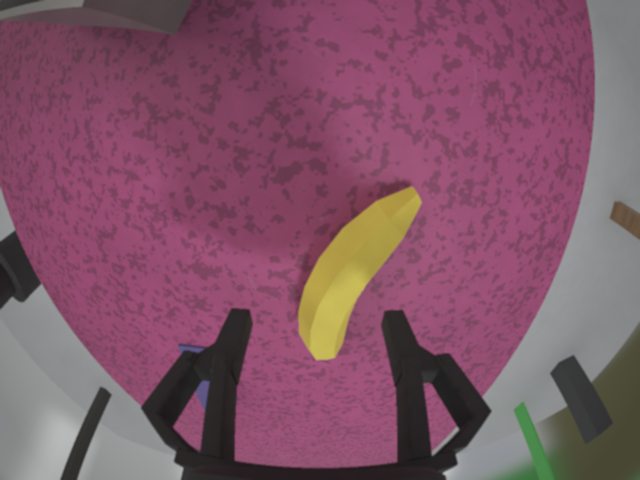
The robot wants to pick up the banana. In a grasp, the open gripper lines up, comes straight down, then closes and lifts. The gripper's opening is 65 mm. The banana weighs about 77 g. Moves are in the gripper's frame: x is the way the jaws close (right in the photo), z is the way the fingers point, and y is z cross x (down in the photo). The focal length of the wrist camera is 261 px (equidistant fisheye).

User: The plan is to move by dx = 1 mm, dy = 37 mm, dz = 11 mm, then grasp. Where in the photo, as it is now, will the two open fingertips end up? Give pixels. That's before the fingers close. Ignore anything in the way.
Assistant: (266, 344) and (370, 345)

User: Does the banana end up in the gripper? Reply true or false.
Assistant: false
